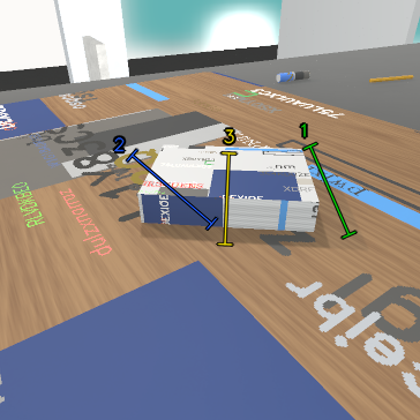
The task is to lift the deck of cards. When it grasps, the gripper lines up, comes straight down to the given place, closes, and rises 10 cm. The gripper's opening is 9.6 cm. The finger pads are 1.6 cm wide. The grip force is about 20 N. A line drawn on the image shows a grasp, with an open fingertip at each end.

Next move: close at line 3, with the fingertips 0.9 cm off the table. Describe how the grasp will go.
It's held firmly, and lifts cleanly.
